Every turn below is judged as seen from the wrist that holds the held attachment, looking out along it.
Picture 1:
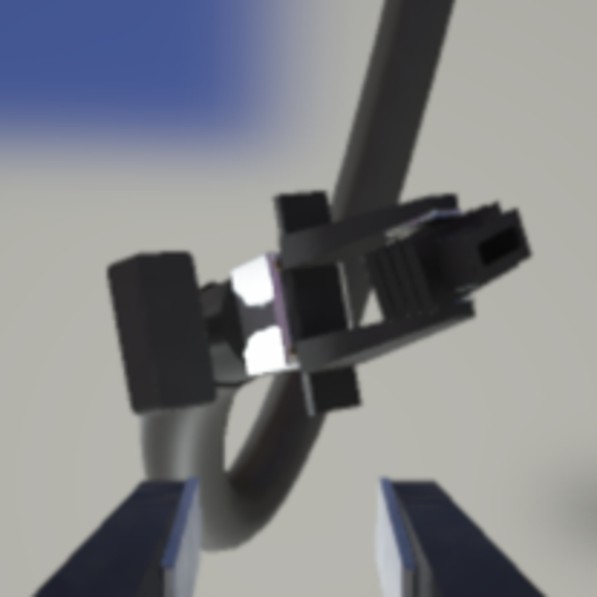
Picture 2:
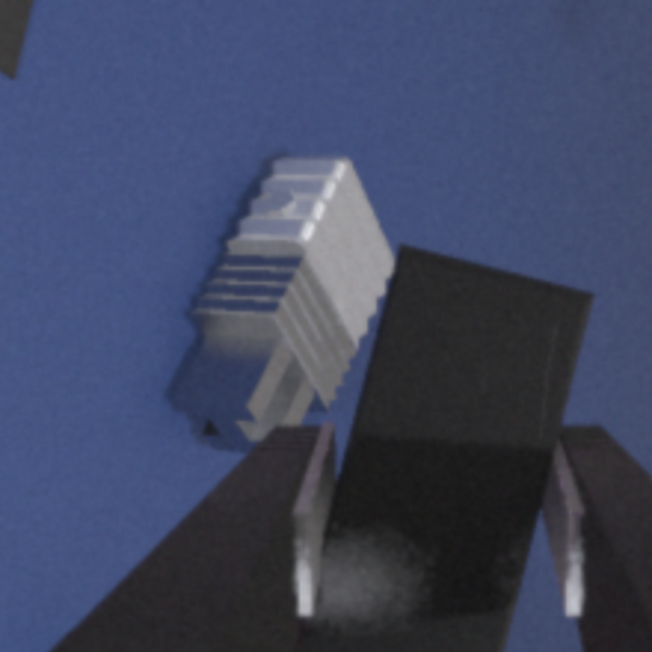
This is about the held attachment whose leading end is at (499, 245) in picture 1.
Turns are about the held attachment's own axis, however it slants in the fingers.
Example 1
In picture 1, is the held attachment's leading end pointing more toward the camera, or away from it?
Toward

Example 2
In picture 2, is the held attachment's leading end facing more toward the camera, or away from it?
Away

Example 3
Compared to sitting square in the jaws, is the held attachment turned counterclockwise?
No
